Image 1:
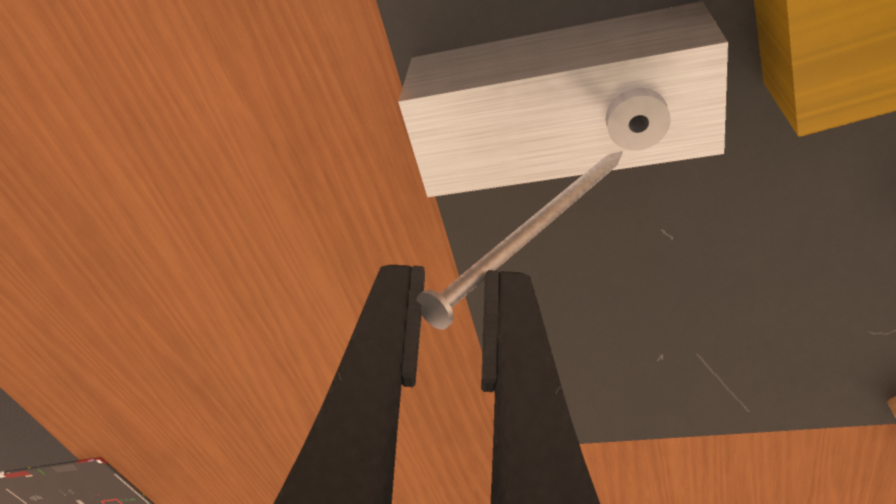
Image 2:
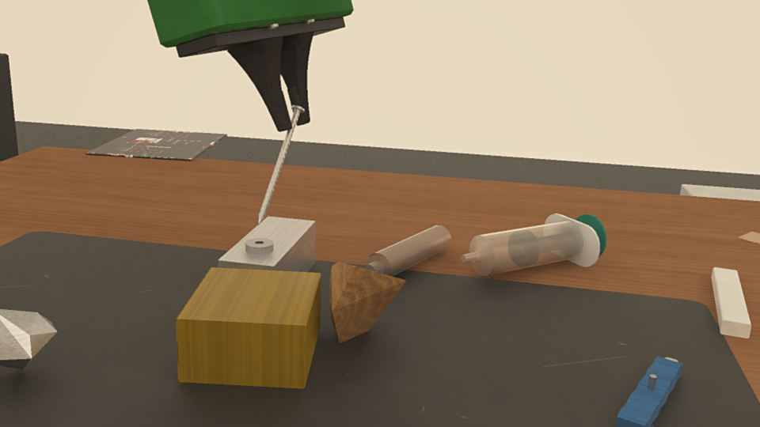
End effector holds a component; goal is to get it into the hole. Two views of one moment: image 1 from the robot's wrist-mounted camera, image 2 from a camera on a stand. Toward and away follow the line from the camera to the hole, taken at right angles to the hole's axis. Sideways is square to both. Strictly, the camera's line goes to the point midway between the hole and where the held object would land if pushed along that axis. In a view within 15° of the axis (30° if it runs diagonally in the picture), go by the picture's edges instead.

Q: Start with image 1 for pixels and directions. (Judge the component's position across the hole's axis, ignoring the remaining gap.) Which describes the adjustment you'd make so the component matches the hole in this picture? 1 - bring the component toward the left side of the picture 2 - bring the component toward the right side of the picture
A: 2

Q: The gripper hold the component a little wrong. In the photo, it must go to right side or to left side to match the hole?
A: Right side

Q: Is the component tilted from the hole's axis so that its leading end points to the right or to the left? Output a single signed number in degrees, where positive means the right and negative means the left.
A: 31

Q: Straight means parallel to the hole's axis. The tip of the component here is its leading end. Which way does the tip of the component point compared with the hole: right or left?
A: Right

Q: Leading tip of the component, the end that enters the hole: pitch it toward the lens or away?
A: Toward the lens

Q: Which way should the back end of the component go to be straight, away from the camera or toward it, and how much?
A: Away from the camera, 15 degrees.

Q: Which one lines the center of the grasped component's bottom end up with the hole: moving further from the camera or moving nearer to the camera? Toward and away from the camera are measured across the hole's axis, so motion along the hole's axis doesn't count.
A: nearer
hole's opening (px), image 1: (638, 124)
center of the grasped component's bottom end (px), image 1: (621, 152)
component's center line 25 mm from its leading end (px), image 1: (564, 200)
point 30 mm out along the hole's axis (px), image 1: (660, 199)
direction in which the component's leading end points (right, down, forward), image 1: [0.63, -0.49, 0.61]
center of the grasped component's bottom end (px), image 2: (258, 225)
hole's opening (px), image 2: (259, 242)
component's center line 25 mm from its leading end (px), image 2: (273, 179)
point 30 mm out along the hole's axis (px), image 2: (259, 185)
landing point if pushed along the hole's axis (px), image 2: (258, 239)
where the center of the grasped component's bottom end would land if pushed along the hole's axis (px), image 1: (618, 135)
